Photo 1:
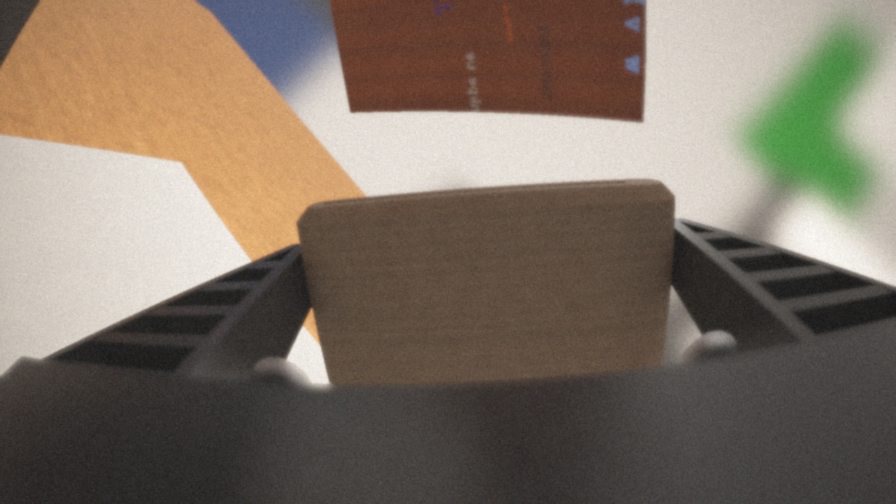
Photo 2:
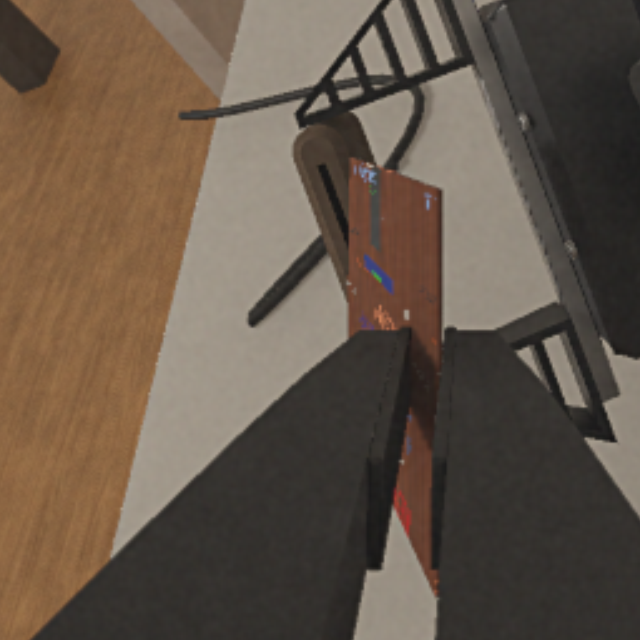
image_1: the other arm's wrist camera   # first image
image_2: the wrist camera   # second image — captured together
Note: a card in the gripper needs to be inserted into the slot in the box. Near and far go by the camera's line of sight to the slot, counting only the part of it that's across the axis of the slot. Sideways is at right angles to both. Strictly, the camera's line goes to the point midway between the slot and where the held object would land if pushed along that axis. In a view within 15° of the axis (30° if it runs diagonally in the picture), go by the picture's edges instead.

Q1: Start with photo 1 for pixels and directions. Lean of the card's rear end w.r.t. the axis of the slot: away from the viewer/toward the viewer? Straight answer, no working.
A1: toward

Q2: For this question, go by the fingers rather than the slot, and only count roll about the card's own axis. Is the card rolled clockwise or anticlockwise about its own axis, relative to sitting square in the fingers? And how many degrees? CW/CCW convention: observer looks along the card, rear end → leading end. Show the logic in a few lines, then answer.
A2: Across its leading end, its midline runs from (356, 112) to (635, 122)
Square in the fingers, that would run from (358, 112) to (634, 122)
So it's rolled about 1° anticlockwise
Answer: anticlockwise, 1 degree

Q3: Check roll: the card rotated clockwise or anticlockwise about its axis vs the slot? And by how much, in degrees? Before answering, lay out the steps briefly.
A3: Across its leading end, its midline runs from (356, 112) to (635, 122)
Matched to the slot, that would run from (336, 128) to (626, 106)
So it's rolled about 21° clockwise
Answer: clockwise, 21 degrees

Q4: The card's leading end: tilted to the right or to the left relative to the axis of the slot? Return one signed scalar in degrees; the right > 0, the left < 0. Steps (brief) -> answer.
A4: Leading end at (481, 112)
10 mm back along its center line: (476, 54)
If it were straight, that would be at (475, 55)
The difference has a component of 0.1 px to the left
At about 6.03 px/mm, that's 0.1 / 6.03 = 0.0 mm
Its rear end leans asin(0.0 / 10) = 0° that way
Answer: 0

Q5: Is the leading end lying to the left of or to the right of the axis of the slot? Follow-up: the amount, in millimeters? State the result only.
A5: right, 2.6 mm
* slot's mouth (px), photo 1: (472, 190)
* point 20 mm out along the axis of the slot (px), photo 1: (462, 75)
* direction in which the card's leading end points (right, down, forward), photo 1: [0.11, 0.83, 0.54]
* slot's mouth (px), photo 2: (361, 272)
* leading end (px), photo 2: (350, 278)
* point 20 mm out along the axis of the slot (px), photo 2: (349, 298)
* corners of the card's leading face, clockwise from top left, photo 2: (349, 163), (353, 163), (350, 396), (346, 396)
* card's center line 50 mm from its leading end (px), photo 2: (391, 328)
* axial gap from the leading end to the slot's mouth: 13.4 mm
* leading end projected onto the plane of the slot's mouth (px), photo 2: (357, 261)
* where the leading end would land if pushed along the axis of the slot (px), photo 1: (487, 189)
